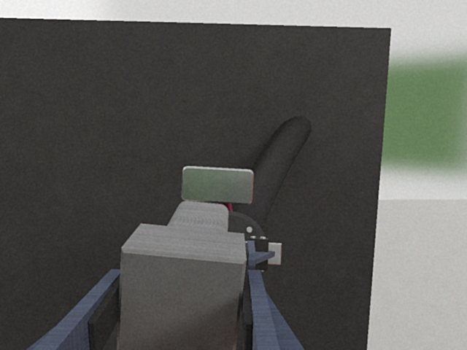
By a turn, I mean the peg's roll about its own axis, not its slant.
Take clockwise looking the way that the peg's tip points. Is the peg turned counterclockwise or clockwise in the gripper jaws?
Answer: clockwise
